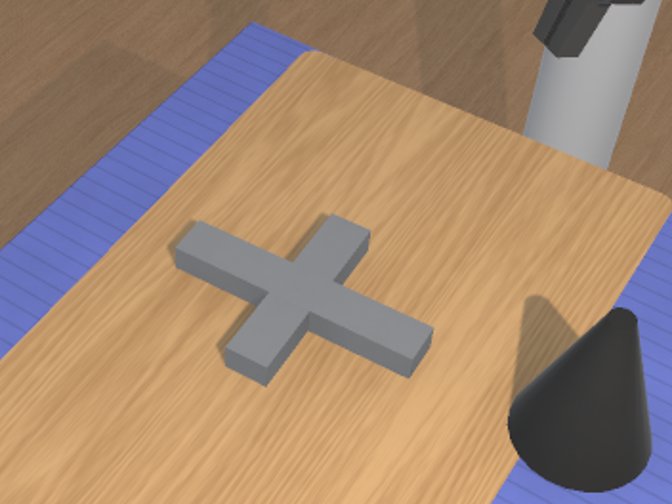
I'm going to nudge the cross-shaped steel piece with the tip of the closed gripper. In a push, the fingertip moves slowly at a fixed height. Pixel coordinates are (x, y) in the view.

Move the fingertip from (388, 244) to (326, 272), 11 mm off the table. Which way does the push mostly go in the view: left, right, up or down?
left

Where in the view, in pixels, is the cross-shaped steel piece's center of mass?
(300, 296)

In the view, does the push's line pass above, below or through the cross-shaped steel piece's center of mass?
Above it

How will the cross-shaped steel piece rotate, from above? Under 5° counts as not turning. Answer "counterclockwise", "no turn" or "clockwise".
counterclockwise
